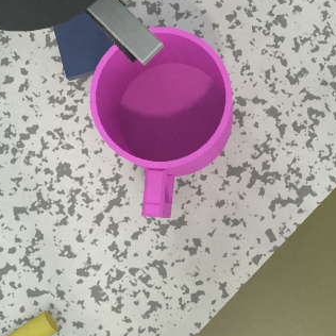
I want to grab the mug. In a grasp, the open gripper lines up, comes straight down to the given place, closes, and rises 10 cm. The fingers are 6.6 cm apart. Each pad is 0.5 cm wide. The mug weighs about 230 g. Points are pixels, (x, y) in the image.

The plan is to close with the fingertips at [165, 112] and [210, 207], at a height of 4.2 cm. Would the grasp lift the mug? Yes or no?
Yes
